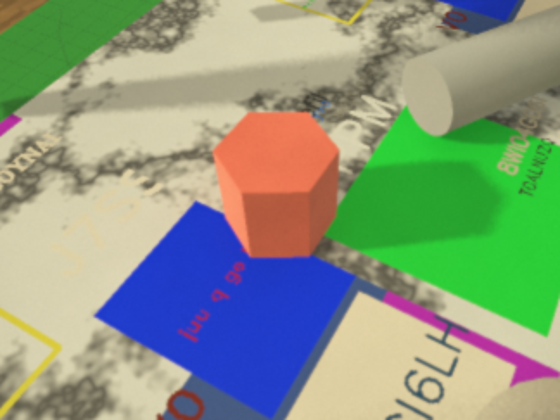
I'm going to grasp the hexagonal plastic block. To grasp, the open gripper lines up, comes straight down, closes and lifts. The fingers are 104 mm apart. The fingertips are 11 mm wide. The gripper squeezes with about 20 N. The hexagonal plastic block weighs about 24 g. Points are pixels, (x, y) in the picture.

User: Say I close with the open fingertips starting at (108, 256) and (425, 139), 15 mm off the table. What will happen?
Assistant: It's held firmly, and lifts cleanly.
